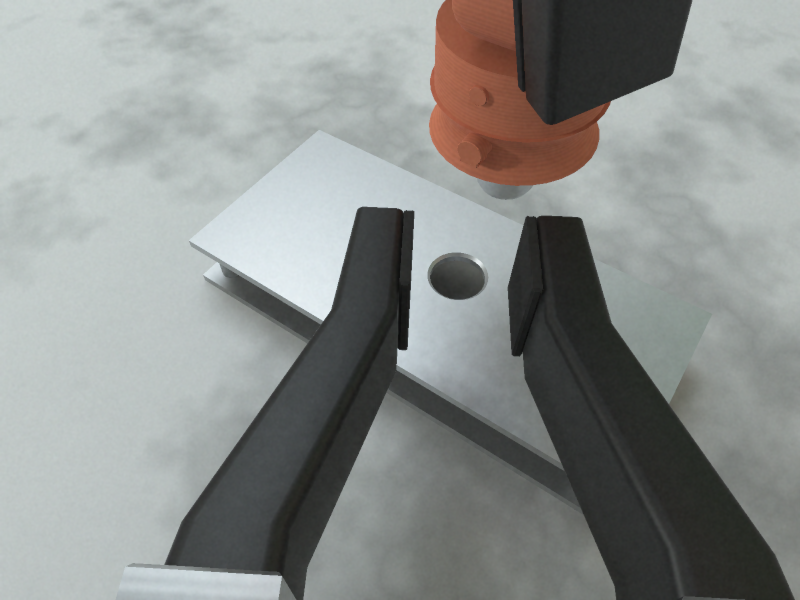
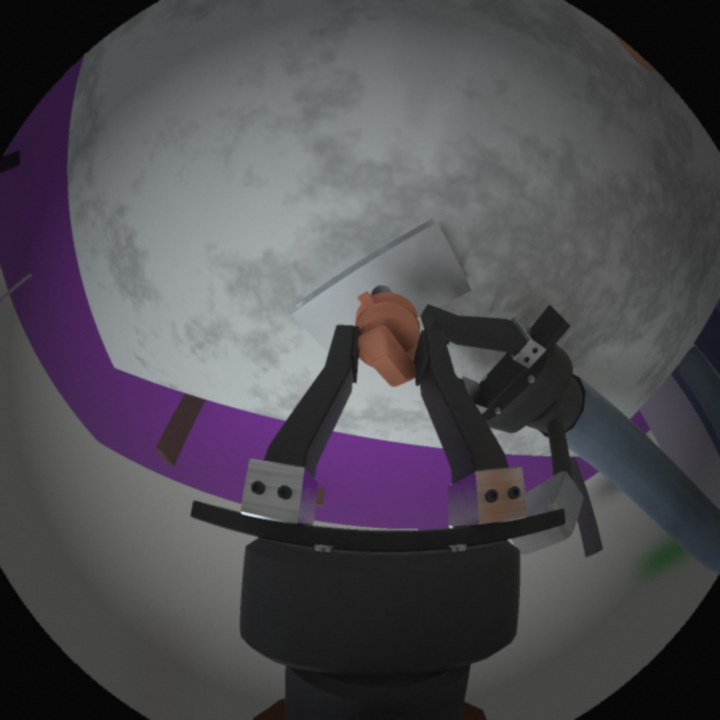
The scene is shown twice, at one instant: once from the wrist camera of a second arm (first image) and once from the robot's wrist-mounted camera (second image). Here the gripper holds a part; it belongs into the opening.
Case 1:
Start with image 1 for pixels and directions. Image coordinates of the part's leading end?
[504, 181]
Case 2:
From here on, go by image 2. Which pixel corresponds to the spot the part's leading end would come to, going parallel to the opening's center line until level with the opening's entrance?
[384, 284]
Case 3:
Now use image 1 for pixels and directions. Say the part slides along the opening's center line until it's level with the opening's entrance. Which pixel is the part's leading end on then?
[488, 271]
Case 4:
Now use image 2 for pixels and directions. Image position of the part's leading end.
[385, 306]
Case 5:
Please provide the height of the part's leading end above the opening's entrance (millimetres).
29.4 mm
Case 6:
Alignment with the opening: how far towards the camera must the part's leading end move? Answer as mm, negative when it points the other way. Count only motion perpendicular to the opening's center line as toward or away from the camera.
-7.5
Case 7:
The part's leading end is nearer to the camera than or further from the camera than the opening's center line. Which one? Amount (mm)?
nearer, 7.5 mm
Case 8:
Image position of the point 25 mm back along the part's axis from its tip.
[387, 333]
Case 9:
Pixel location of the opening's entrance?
[381, 294]
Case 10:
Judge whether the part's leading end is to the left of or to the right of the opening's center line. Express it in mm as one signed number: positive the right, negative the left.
+2.0
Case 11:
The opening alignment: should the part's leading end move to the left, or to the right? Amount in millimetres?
left, 2.0 mm
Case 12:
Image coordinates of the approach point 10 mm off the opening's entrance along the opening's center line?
[382, 301]
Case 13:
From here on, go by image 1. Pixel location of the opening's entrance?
[457, 275]
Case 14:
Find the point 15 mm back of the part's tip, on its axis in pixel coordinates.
[514, 121]
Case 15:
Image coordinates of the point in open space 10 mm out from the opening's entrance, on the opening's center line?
[460, 248]
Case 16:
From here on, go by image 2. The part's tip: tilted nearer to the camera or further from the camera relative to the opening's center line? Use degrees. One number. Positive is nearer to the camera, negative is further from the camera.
+1
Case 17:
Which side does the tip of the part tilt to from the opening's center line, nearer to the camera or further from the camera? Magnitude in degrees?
nearer, 1°
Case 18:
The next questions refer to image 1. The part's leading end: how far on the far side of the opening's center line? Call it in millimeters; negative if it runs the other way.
+2.8
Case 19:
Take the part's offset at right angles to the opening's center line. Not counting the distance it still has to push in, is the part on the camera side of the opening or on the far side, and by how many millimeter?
On the far side, 2.8 mm.
